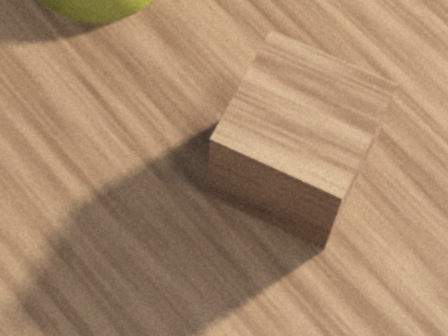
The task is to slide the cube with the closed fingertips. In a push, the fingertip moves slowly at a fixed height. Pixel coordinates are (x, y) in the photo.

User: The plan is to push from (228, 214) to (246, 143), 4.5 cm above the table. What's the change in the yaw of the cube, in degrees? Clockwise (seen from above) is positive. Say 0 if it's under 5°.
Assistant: 10
